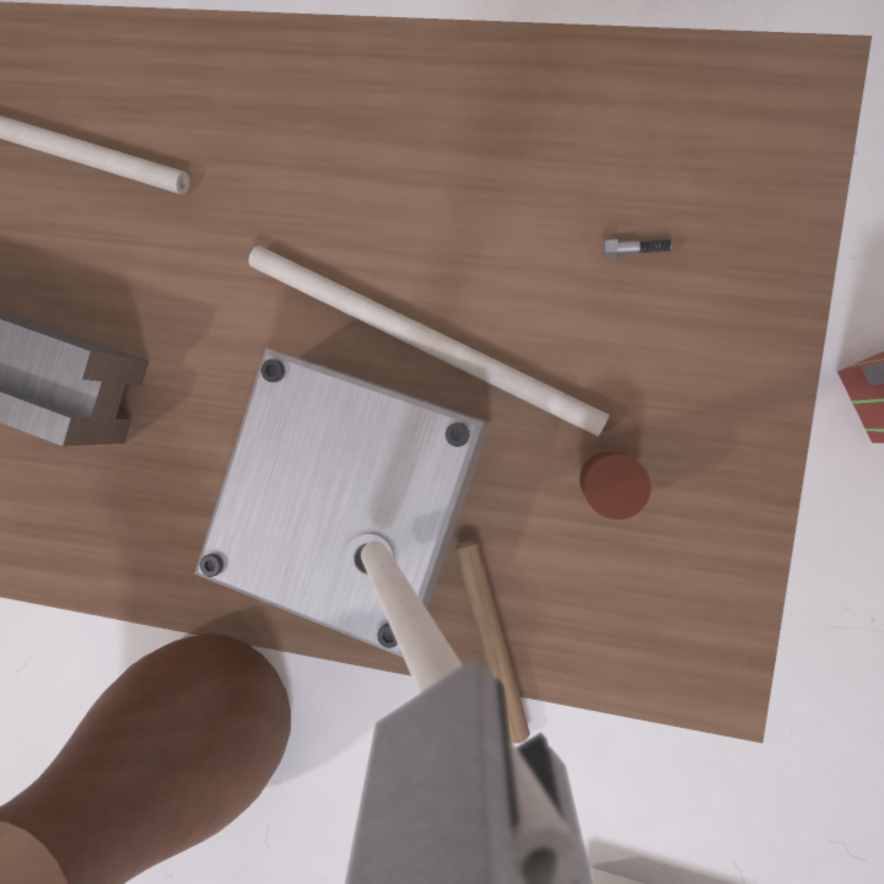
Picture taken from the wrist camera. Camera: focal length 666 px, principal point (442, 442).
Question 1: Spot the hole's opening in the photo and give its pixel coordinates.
(369, 558)
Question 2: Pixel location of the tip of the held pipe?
(374, 554)
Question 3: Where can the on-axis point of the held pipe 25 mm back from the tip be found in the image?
(386, 577)
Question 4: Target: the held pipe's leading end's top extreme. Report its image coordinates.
(374, 541)
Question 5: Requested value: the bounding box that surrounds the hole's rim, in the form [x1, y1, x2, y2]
[354, 543, 383, 574]
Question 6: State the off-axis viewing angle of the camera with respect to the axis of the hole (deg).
19
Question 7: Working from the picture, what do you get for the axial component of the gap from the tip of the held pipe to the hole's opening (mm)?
9.5
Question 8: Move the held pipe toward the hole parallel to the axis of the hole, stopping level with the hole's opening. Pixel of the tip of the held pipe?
(383, 548)
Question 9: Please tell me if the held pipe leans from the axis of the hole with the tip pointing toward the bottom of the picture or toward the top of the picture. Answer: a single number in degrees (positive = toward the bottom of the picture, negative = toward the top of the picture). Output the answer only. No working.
-1
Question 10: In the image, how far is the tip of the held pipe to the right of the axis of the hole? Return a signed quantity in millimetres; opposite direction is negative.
4.2
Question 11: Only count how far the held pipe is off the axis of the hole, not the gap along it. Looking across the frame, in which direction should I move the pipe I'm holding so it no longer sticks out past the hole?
To the left.
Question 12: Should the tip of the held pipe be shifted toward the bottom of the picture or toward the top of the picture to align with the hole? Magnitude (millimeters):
3.2 mm down
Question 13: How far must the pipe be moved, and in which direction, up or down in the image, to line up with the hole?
3.2 mm down
